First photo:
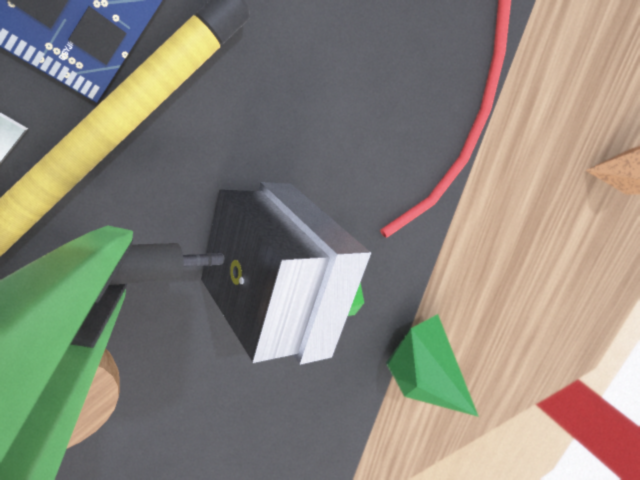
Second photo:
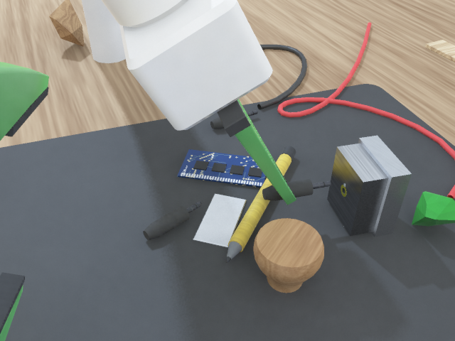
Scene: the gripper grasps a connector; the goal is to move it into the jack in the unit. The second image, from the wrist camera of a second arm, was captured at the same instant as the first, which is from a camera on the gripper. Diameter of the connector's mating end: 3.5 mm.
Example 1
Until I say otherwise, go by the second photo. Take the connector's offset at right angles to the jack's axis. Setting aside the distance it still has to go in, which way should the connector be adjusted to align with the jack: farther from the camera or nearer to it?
Nearer

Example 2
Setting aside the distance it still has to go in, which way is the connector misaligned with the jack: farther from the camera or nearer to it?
Farther

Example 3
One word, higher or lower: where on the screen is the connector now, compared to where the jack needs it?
higher

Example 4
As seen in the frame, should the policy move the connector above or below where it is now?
Below
